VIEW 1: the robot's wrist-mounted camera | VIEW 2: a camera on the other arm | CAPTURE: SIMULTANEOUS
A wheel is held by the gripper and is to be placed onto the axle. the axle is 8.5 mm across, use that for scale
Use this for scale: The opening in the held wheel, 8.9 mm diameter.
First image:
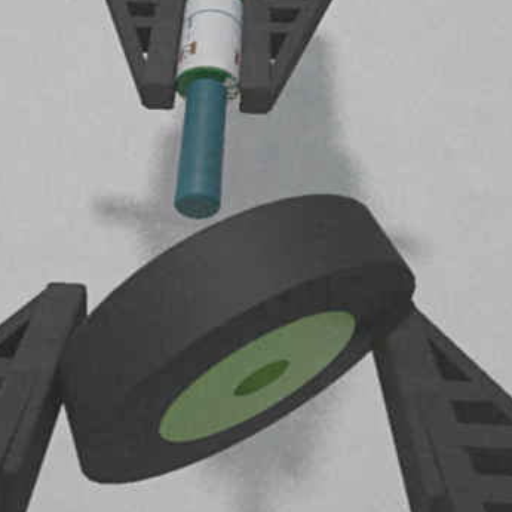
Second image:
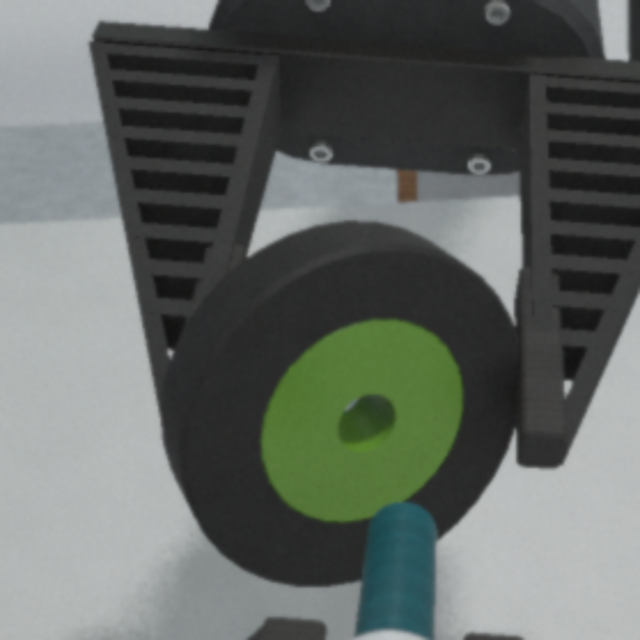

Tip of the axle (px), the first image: (197, 208)
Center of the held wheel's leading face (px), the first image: (226, 303)
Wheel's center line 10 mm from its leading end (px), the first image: (256, 366)
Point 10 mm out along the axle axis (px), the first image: (192, 262)
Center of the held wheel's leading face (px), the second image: (367, 423)
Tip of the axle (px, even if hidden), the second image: (402, 530)
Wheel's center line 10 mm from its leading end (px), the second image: (340, 393)
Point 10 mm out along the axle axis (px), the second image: (405, 488)
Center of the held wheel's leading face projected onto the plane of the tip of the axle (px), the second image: (355, 492)
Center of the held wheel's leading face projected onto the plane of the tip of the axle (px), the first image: (231, 196)

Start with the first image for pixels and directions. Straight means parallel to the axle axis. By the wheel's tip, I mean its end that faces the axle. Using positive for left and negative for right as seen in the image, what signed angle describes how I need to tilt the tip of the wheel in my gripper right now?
-28.0°

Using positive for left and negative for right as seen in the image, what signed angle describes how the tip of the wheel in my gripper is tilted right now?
28.0°

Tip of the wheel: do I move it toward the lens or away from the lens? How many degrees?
Toward the lens, 1.6°

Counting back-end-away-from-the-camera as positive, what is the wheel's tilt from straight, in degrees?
-1.6 degrees

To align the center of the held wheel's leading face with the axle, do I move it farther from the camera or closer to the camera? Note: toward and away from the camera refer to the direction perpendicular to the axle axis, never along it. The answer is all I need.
Farther

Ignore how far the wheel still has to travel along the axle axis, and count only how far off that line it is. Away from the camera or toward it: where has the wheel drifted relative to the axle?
Toward it

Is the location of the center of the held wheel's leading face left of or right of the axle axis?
Right
